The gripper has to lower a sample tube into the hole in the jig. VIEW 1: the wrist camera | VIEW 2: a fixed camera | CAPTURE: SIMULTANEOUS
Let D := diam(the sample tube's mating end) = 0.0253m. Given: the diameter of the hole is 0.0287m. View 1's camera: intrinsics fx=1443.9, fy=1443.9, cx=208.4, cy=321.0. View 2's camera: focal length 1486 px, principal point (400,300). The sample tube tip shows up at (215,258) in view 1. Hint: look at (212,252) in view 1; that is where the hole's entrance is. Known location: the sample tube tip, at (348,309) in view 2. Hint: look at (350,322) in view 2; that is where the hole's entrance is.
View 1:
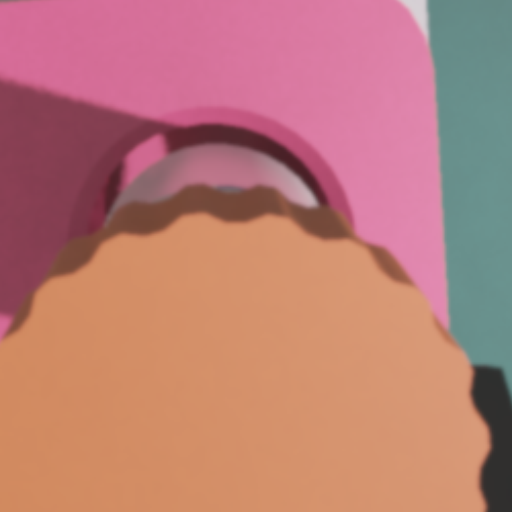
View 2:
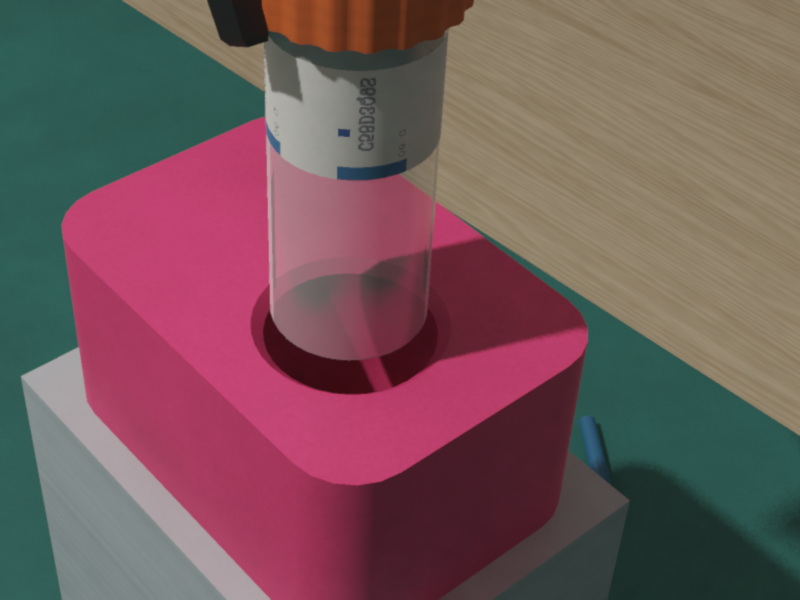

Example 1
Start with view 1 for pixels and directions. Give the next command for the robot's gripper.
It's lined up and straight, so guide it straight in.
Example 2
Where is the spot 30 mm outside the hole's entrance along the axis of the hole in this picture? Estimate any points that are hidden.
(213,309)
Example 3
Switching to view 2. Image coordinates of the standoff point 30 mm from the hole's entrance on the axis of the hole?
(355,176)
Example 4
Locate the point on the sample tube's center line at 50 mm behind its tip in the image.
(355,45)
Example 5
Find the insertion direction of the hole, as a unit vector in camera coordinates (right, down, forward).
[-0.04, 0.74, 0.68]
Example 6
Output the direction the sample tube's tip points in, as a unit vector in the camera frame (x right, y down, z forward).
[-0.04, 0.73, 0.68]
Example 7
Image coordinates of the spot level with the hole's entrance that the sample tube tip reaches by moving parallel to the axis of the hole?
(348,323)
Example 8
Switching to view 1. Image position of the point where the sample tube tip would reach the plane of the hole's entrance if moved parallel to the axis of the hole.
(215,253)
